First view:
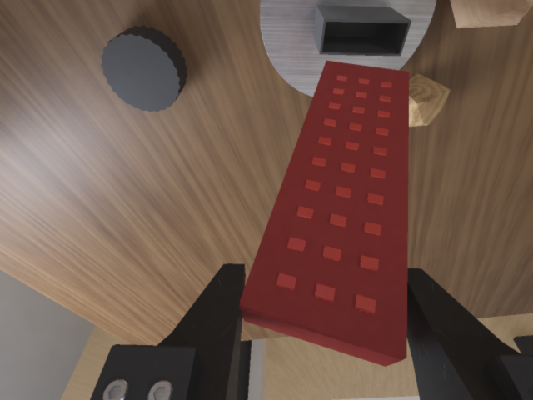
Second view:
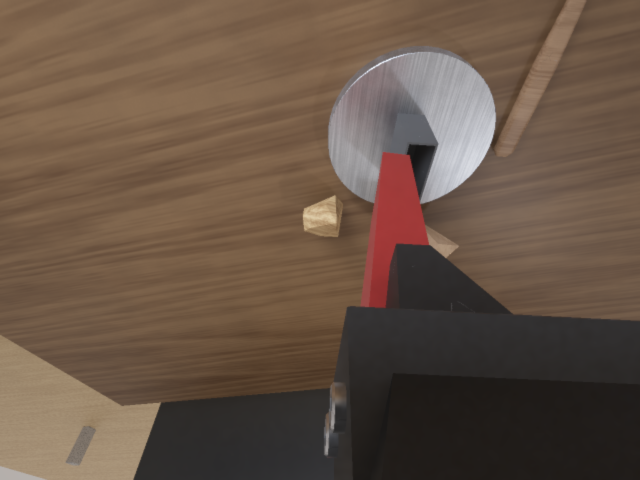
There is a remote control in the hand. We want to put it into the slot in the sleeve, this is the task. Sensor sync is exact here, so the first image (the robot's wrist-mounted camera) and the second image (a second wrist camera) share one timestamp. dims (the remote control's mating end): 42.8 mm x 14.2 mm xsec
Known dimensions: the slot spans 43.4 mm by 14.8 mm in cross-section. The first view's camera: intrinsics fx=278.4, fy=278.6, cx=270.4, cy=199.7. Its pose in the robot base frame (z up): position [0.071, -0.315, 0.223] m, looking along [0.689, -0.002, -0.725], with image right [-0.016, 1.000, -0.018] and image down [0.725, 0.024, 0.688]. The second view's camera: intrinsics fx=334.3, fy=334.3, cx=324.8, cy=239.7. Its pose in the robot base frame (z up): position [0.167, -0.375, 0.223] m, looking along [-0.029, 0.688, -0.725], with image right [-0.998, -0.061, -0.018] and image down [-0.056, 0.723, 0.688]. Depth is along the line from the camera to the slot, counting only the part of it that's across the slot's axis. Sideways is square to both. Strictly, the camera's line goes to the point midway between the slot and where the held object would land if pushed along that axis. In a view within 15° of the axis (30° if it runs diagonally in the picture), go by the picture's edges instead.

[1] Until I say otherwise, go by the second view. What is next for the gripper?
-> Tilt the remote control's tail end 3° right and 18° farther from the camera, pivoting on its tip. Move the remote control 15 mm right and 6 mm farther from the camera. Then guide it straight in.
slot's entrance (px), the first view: (363, 38)
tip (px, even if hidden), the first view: (363, 78)
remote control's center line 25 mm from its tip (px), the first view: (358, 104)
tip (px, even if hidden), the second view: (389, 190)
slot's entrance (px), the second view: (413, 178)
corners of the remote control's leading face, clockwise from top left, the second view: (383, 153), (407, 156), (393, 225), (372, 222)
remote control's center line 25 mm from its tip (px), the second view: (388, 206)
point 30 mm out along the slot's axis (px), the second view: (422, 209)
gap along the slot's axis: 14 mm
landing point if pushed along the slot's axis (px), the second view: (386, 177)
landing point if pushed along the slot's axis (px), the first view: (358, 69)
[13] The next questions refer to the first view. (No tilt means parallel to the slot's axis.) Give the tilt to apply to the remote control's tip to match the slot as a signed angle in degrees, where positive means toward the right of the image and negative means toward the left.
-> -16°
